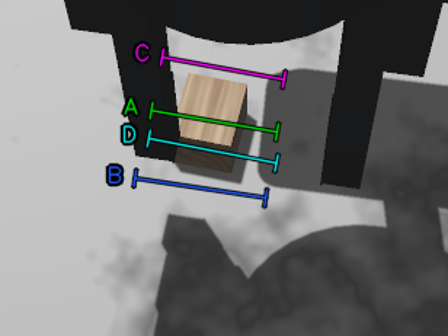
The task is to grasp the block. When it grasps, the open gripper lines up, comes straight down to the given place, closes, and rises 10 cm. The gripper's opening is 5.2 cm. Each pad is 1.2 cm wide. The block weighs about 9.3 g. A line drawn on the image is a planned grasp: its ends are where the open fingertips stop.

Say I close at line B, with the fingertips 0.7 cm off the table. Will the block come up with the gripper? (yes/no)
no
